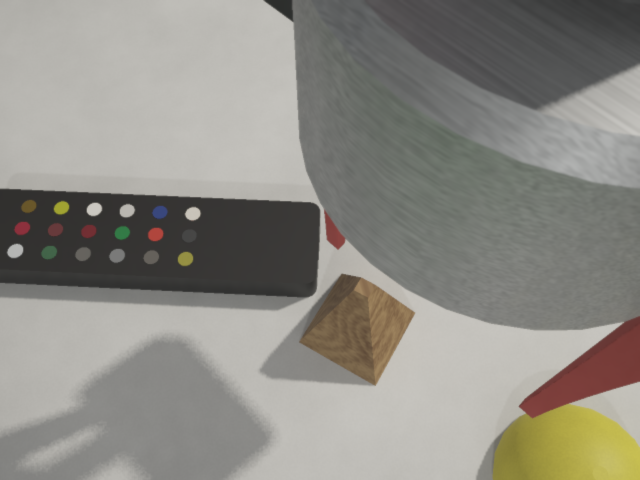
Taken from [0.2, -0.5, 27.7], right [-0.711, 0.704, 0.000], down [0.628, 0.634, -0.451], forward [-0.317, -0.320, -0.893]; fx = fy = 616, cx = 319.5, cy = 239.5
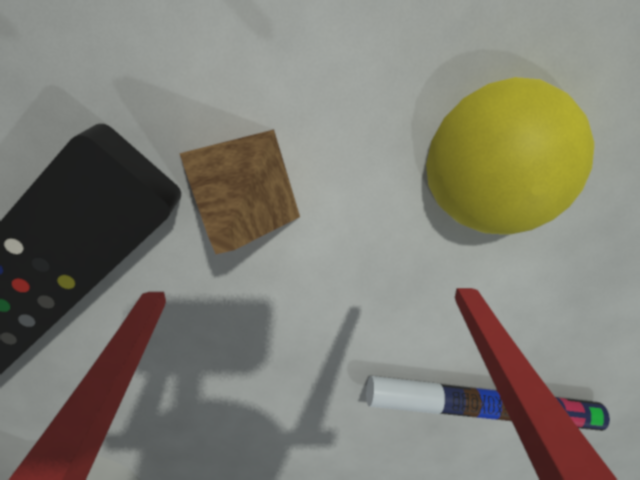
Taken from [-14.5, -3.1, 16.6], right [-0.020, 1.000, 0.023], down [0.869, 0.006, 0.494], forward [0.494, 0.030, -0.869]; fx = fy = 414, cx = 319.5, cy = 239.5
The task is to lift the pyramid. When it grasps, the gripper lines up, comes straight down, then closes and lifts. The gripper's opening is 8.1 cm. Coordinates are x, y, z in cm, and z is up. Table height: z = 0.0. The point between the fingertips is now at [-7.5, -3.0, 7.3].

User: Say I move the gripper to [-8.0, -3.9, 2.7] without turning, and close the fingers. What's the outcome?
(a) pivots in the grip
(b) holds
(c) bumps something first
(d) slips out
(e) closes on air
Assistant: b
